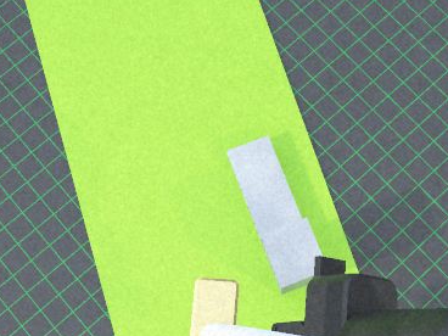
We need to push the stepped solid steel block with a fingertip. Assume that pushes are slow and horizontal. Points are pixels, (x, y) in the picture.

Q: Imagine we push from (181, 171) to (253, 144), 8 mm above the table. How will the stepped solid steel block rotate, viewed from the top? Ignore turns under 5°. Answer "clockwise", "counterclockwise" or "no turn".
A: clockwise
